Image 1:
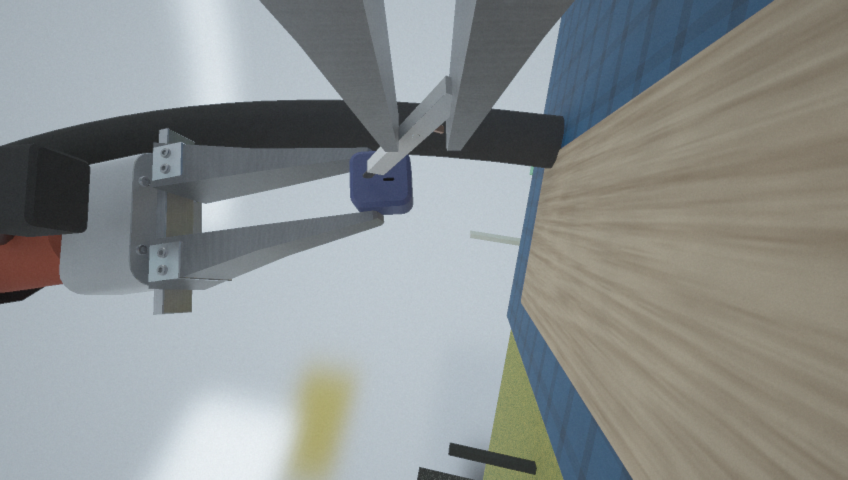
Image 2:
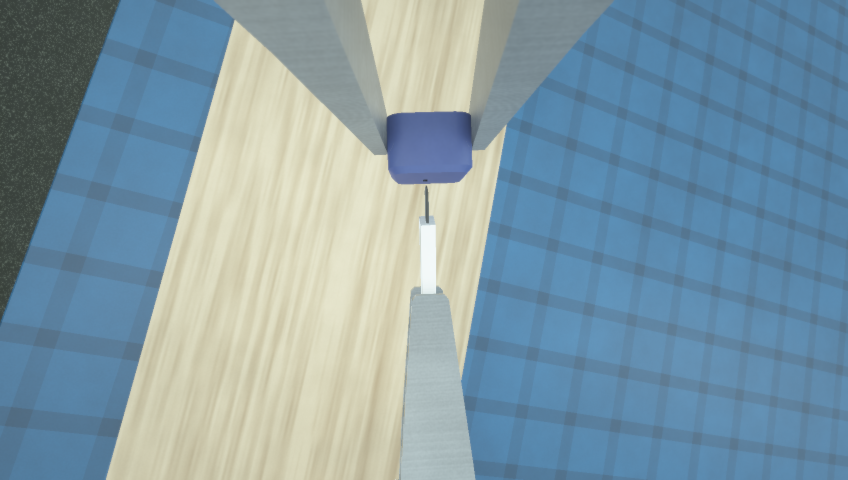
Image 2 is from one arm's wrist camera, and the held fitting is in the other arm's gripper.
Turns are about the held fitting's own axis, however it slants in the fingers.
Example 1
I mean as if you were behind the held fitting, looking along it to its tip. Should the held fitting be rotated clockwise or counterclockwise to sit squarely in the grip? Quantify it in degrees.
Counterclockwise, 1°
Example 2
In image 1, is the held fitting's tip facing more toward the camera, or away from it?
Away
